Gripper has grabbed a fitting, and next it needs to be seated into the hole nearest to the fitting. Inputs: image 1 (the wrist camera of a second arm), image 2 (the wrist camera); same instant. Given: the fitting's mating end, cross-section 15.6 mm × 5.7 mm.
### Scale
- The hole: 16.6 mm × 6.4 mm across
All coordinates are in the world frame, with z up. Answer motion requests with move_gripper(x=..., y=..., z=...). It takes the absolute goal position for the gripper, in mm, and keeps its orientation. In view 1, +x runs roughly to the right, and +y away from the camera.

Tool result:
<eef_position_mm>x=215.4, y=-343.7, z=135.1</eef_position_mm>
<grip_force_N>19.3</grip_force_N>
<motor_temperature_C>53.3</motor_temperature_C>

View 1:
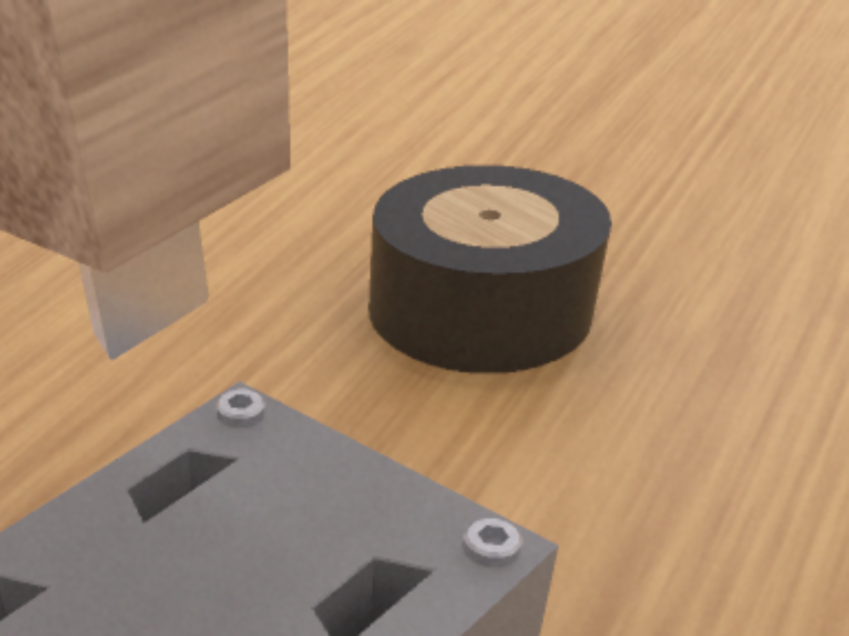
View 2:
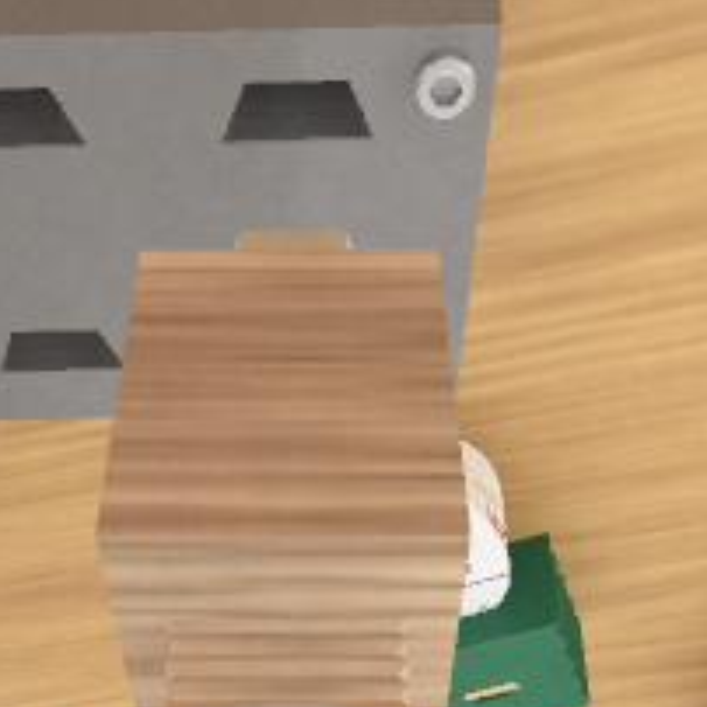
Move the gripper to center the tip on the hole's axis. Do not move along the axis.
move_gripper(x=217.1, y=-344.3, z=135.1)
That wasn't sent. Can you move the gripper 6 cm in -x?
move_gripper(x=155.4, y=-343.7, z=135.1)
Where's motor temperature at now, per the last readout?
53.3 C
